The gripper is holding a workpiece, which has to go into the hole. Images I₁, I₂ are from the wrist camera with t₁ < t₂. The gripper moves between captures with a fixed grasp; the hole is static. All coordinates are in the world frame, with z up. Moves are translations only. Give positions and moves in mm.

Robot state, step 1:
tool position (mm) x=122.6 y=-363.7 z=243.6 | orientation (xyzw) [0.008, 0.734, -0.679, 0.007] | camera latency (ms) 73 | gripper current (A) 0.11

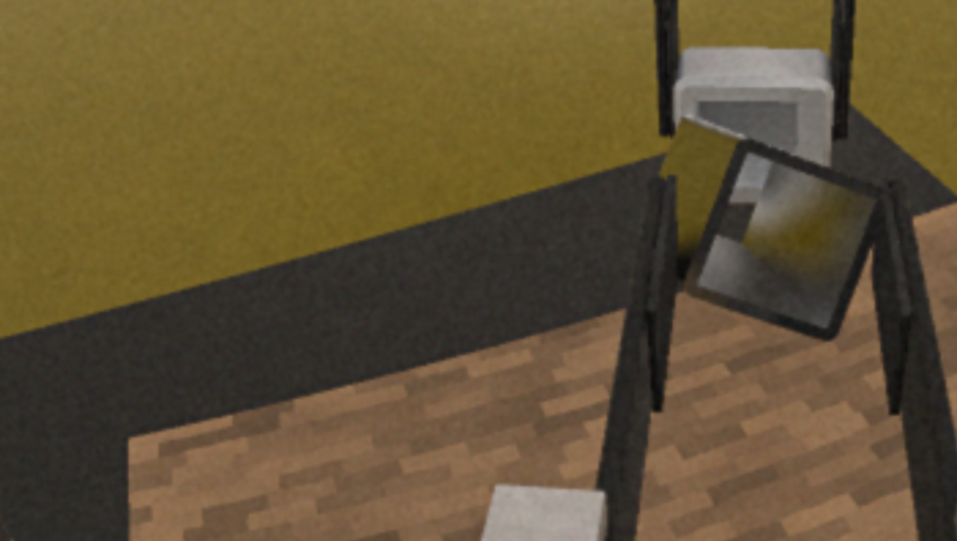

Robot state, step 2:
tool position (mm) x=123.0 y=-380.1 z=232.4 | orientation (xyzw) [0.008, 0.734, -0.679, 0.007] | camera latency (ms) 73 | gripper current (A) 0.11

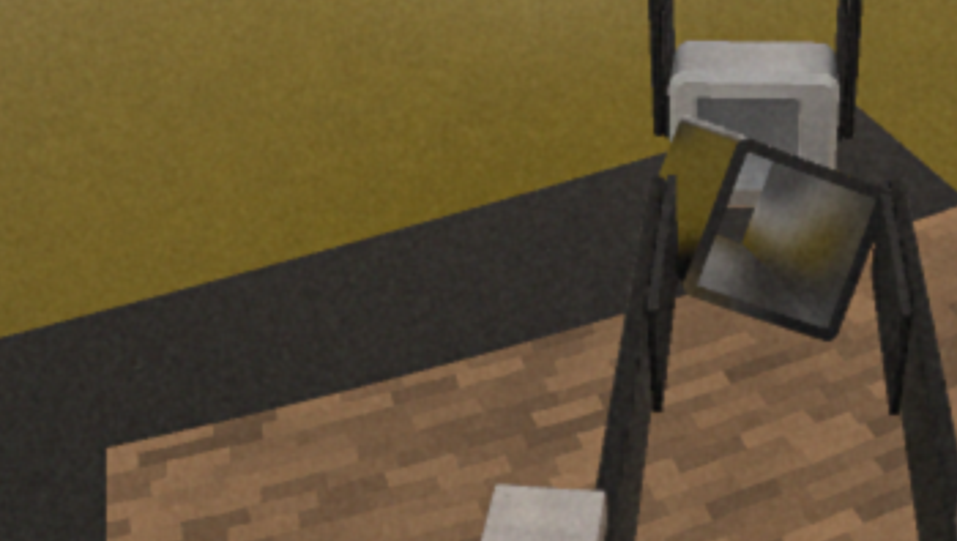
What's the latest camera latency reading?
73 ms
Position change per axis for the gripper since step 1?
x=0.4 y=-16.4 z=-11.2
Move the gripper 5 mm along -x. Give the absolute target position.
x=118.0 y=-380.1 z=232.4
